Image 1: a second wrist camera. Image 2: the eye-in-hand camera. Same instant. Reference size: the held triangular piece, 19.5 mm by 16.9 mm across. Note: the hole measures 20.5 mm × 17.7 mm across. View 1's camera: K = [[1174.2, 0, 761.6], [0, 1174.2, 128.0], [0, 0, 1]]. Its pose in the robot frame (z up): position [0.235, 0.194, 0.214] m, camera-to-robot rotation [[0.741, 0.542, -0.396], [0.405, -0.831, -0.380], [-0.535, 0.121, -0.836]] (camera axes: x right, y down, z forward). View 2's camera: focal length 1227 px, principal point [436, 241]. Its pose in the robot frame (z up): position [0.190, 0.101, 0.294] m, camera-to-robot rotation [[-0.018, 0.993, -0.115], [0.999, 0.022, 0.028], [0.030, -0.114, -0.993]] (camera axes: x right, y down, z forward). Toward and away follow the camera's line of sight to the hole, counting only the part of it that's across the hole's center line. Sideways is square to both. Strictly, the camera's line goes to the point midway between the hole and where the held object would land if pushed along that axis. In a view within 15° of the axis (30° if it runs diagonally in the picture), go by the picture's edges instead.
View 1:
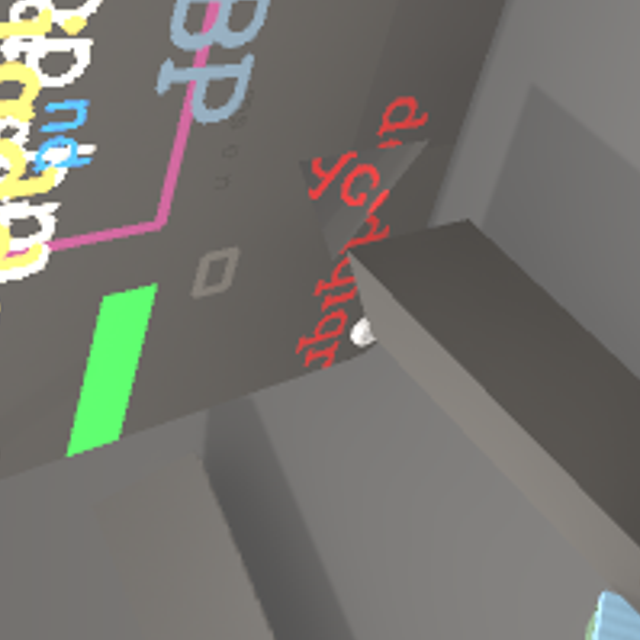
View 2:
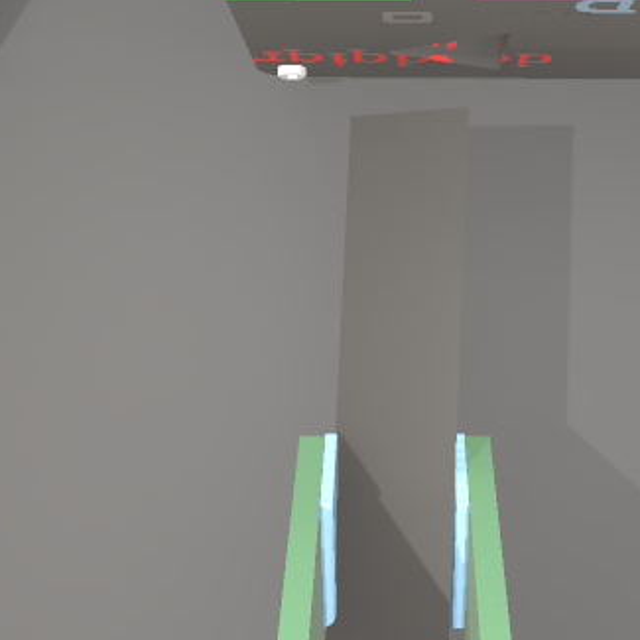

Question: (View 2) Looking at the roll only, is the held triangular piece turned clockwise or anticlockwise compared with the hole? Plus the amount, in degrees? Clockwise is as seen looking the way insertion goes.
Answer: 0°
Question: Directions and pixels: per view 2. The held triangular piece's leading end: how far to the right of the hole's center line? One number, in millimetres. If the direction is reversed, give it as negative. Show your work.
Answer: Tip at [426, 120], hole at [464, 52]
Gap along the axis ≈ 10.2 mm
Pushed straight in, it lands at [426, 53]
Its miss has a component of 38.0 px to the left
Scale that way ≈ 6.71 px/mm
Offset = 38.0 / 6.71 = 5.7 mm
Final answer: -5.7
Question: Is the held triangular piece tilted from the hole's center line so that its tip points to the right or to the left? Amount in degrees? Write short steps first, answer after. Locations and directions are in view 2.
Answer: Tip at [426, 120]
50 mm back along its center line: [412, 461]
If it were straight, that would be at [427, 462]
The difference has a component of 14.3 px to the left
At about 6.97 px/mm, that's 14.3 / 6.97 = 2.1 mm
Its rear end leans asin(2.1 / 50) = 2° that way, so its tip points to the right
Final answer: Right, 2°
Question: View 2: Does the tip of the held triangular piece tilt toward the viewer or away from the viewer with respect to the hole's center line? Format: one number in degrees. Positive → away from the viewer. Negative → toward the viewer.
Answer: 0
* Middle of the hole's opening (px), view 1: [356, 188]
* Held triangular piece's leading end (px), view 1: [396, 267]
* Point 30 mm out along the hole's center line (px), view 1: [510, 326]
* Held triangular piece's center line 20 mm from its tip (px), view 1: [497, 367]
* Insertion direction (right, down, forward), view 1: [-0.75, -0.53, 0.40]
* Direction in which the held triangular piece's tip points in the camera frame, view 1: [-0.73, -0.56, 0.39]
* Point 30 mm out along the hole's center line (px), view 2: [465, 252]
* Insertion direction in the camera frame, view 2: [0.00, -0.99, 0.11]
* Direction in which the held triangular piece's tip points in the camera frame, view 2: [0.04, -0.99, 0.12]
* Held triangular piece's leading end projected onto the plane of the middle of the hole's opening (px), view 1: [348, 223]
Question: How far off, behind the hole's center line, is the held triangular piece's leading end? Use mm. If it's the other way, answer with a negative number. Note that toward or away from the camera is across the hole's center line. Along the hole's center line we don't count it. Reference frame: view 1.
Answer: 4.2
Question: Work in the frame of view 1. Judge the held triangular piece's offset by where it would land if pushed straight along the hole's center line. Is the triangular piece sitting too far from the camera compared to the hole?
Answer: Yes
